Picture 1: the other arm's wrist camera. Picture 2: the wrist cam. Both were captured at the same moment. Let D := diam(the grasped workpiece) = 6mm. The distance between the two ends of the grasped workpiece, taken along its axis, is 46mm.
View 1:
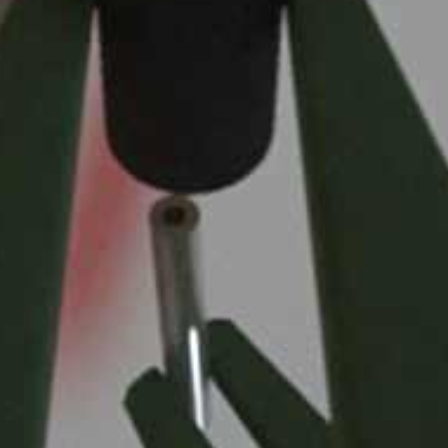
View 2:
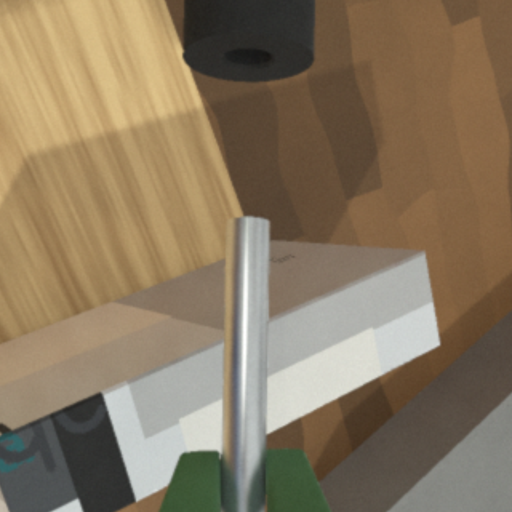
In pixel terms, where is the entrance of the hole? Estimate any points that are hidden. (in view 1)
x=189, y=122
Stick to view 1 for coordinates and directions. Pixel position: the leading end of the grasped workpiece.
x=174, y=215
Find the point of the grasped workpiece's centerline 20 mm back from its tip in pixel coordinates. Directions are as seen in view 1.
x=181, y=312
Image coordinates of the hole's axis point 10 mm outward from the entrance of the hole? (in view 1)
x=189, y=179
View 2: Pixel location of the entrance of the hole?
x=248, y=59
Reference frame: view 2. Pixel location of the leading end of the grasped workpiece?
x=248, y=222
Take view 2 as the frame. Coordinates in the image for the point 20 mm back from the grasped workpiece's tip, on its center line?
x=245, y=368
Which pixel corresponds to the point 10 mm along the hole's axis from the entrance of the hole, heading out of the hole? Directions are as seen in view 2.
x=246, y=134
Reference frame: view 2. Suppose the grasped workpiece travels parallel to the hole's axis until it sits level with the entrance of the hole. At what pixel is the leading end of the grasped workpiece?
x=251, y=68
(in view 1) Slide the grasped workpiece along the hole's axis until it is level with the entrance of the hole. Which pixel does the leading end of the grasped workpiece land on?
x=172, y=100
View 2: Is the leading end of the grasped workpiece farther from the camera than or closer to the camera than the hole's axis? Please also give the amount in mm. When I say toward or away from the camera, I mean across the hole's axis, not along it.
3.3 mm farther
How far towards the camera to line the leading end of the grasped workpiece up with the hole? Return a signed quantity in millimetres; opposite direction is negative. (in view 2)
3.3
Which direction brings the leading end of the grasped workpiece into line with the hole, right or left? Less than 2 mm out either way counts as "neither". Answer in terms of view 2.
neither
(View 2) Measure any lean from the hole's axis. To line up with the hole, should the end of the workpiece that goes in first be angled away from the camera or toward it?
toward
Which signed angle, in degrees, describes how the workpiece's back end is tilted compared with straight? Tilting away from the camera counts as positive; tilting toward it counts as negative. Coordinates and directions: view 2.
-3.4°
